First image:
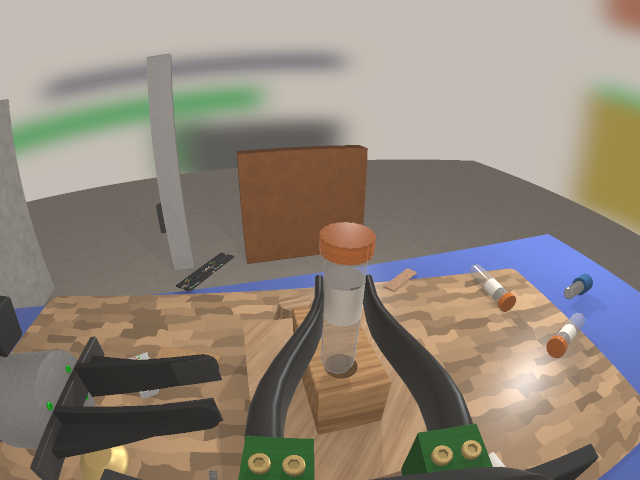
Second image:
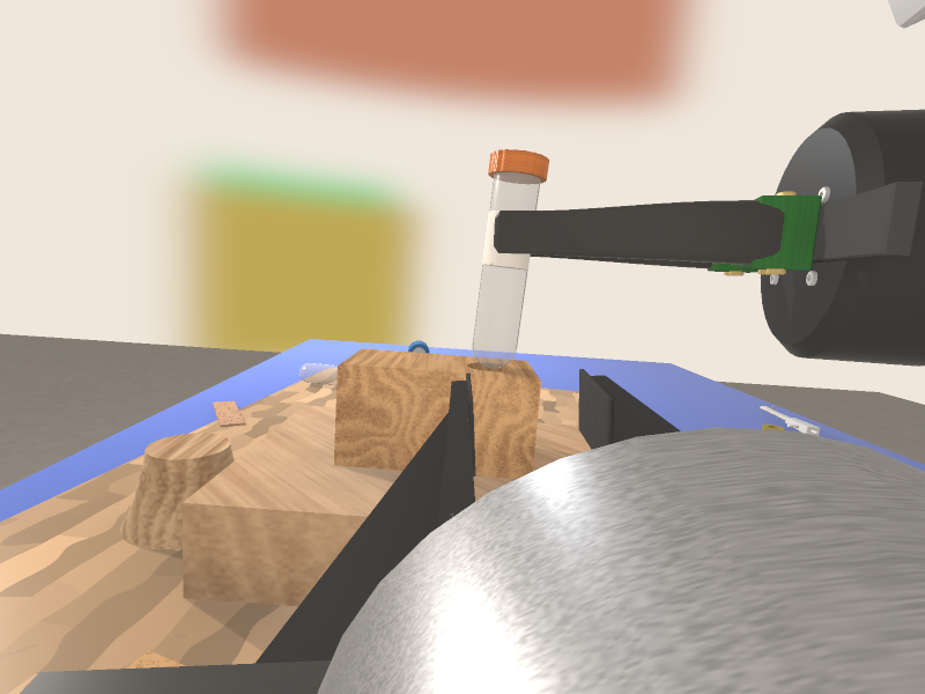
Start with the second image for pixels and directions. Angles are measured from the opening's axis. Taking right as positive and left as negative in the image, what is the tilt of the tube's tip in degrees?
-3°

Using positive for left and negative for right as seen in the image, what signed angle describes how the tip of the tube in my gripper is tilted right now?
3°

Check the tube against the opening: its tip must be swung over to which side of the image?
Right

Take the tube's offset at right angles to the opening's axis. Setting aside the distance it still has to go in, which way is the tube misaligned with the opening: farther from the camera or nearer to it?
Nearer
